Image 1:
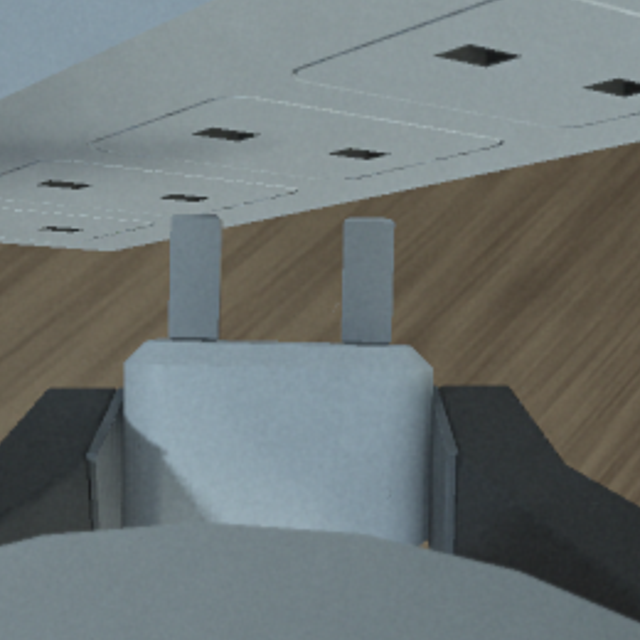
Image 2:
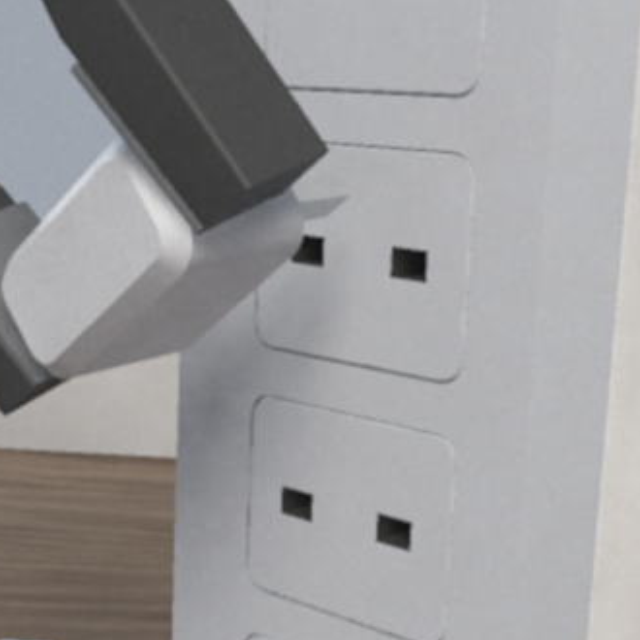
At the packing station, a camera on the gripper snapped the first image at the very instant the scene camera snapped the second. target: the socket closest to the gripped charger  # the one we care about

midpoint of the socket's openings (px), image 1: [294, 144]
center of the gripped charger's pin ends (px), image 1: [283, 216]
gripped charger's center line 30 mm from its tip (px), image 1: [277, 450]
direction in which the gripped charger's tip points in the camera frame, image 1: [0.02, -1.00, -0.06]
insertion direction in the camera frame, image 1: [-0.01, -1.00, 0.02]
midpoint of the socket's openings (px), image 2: [356, 257]
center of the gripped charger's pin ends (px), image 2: [292, 232]
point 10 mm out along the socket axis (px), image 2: [316, 259]
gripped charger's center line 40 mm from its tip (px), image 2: [93, 264]
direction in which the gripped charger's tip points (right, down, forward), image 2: [0.55, -0.19, 0.81]
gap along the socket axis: 10 mm
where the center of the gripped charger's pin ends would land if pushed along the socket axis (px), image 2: [335, 231]
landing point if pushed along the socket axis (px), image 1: [282, 135]
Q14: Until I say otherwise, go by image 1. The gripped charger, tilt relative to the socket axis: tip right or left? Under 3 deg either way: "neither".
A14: neither
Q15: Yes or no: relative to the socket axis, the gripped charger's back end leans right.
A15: no
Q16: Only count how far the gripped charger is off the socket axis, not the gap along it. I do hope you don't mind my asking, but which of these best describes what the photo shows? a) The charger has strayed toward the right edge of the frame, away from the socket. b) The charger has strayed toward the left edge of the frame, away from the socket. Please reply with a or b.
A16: b
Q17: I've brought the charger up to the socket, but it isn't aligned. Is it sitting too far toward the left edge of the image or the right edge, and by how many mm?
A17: The left edge, 2 mm
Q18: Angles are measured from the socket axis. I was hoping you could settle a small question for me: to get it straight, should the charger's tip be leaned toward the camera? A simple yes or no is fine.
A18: No
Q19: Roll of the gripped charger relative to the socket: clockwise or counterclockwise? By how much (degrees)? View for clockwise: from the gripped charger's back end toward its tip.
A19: counterclockwise, 37.6 deg
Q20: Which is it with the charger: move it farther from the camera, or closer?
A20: Move it farther from the camera, 6 mm.
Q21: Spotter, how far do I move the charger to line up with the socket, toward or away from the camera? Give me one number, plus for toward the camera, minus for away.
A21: -6 mm
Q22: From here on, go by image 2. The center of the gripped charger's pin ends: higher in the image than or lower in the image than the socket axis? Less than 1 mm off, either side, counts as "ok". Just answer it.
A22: higher
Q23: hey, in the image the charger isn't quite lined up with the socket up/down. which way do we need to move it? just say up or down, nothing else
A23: down
